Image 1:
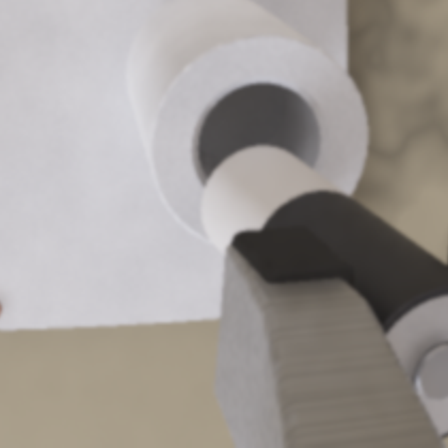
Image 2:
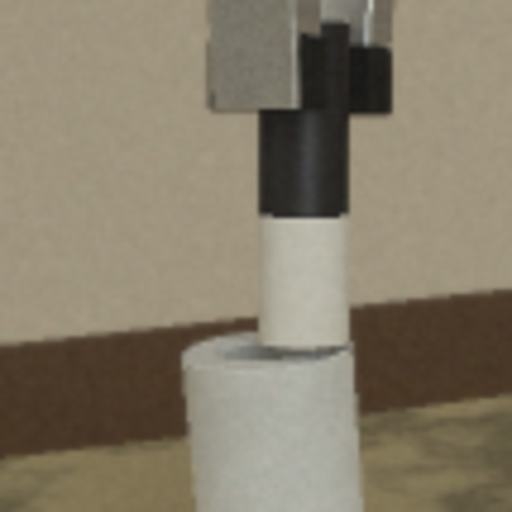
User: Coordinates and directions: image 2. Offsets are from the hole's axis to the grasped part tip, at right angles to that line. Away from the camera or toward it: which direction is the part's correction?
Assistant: Away from the camera.
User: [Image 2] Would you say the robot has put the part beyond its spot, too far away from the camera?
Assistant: No
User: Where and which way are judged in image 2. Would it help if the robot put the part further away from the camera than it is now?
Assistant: Yes
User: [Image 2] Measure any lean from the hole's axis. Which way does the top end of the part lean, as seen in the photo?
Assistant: Right
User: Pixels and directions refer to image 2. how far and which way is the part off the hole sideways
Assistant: 7 mm right
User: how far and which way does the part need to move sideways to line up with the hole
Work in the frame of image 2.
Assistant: 7 mm left
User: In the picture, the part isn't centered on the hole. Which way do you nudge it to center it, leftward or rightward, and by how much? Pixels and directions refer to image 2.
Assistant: Leftward, 7 mm
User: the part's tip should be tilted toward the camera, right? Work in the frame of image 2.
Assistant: no
